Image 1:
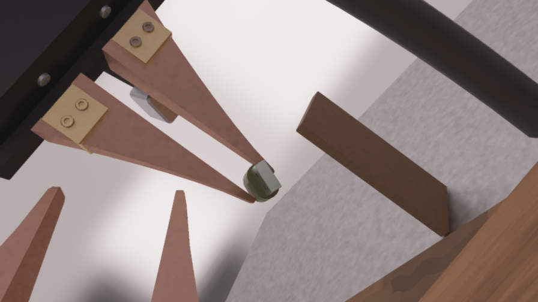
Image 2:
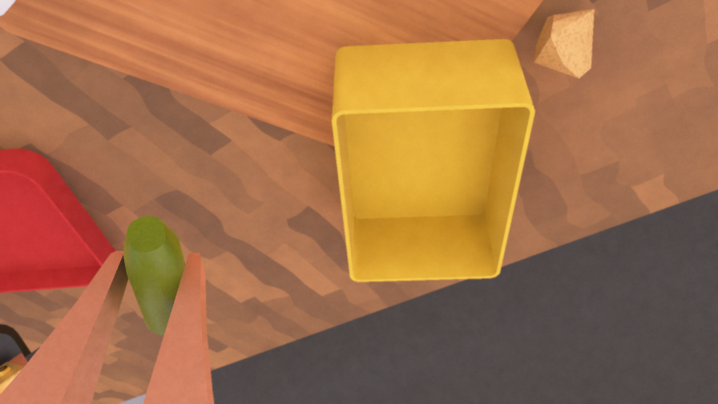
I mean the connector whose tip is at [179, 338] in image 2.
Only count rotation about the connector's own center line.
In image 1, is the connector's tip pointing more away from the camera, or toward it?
toward

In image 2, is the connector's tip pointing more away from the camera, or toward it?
away

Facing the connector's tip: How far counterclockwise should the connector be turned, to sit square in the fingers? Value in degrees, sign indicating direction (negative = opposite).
23.1

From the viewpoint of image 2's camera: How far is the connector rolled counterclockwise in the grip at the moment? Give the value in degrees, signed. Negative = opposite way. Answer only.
23.1
